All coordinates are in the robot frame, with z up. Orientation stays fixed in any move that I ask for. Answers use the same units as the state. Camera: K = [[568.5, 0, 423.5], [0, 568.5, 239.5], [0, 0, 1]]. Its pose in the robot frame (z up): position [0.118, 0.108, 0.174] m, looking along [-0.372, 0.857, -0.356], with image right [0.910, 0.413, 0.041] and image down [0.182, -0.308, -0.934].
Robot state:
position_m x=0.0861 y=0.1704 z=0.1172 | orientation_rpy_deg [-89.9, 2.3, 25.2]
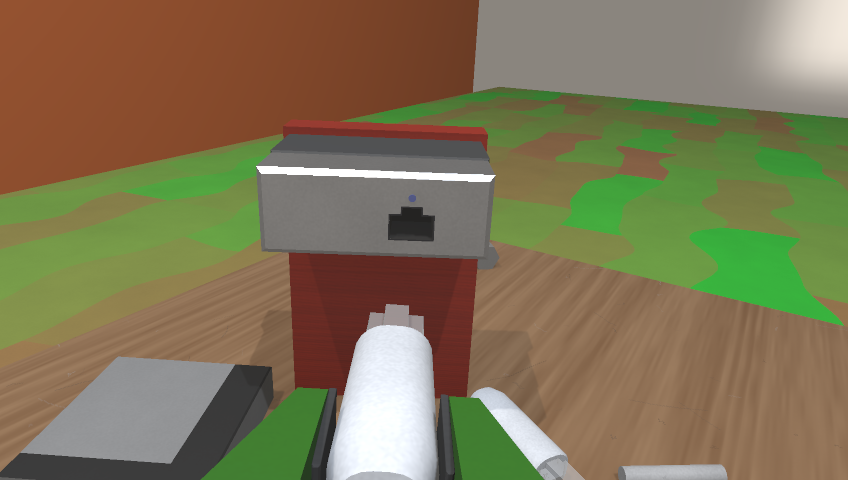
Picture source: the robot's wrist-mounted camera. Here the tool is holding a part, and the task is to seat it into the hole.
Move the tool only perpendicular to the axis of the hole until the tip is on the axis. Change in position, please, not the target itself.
x=0.0023 y=0.0011 z=0.0108

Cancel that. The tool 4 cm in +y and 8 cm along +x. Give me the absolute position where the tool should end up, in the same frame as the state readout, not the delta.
x=0.1661 y=0.2104 z=0.1172
